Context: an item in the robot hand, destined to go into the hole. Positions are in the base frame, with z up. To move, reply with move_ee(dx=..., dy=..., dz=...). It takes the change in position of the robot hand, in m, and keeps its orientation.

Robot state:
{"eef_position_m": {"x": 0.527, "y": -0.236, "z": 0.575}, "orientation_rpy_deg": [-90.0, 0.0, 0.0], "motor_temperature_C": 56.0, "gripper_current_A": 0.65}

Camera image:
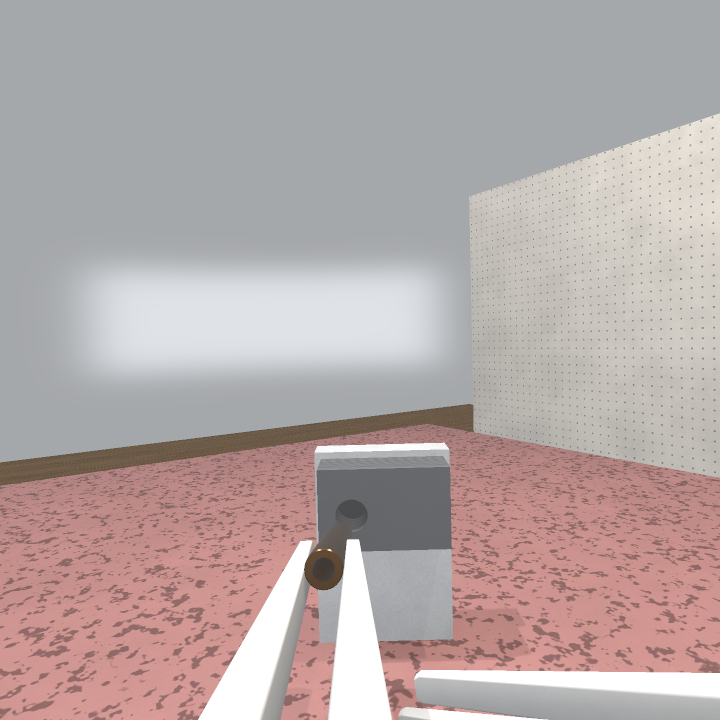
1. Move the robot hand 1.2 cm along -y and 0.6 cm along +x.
move_ee(dx=0.006, dy=-0.012, dz=0.000)
